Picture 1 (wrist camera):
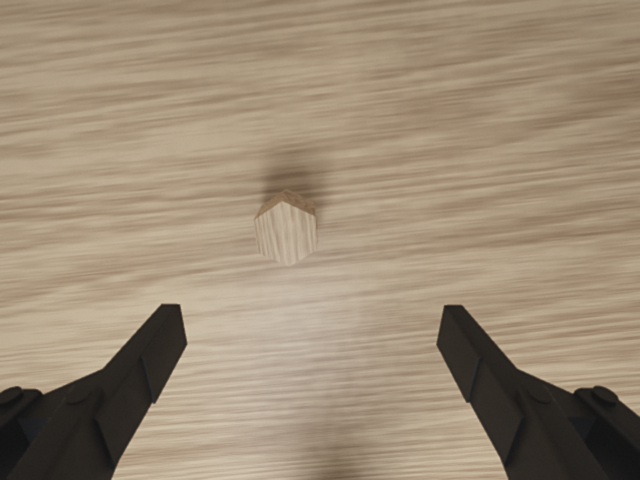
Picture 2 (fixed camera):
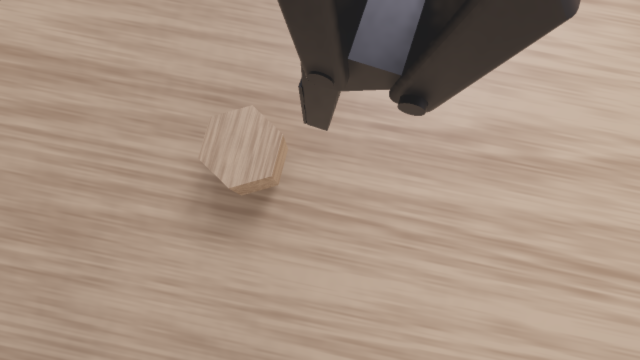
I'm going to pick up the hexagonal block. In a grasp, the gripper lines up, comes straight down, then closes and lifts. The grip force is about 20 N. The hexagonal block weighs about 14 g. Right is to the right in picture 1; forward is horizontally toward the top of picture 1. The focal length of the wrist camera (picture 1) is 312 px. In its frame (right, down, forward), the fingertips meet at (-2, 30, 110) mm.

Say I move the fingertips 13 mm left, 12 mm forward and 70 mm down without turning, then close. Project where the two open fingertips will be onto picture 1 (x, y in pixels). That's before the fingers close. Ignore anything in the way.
(206, 224) and (372, 225)

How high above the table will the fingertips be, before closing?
18 mm

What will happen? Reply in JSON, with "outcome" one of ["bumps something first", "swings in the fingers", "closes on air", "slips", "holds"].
{"outcome": "holds"}

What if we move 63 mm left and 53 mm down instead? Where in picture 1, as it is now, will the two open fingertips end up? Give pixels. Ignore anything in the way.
(98, 259) and (278, 260)

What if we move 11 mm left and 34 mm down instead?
(187, 277) and (387, 278)

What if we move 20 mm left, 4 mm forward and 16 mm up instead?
(92, 350) and (395, 350)

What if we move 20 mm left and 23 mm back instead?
(139, 374) and (377, 373)

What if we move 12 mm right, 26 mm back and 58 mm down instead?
(254, 296) and (415, 297)

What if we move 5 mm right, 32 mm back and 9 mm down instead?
(217, 372) and (432, 372)
